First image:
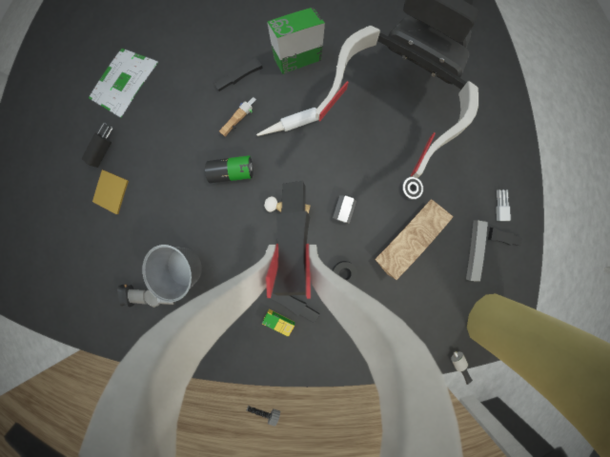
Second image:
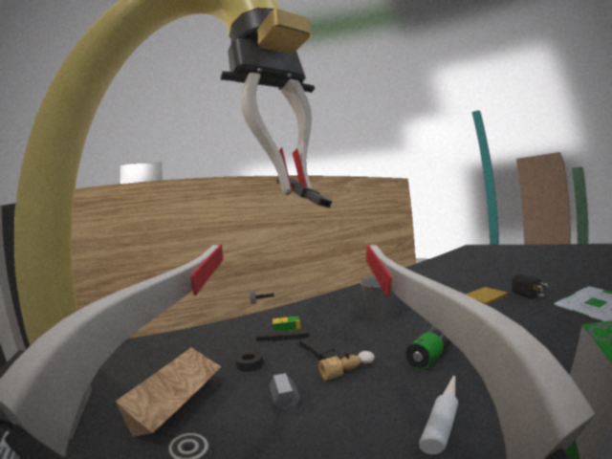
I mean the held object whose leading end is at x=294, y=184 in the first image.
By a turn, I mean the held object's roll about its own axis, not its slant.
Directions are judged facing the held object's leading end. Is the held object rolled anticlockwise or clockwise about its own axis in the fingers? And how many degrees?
15° clockwise
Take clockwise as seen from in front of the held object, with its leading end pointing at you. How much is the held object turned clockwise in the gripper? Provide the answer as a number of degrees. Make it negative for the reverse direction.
+15
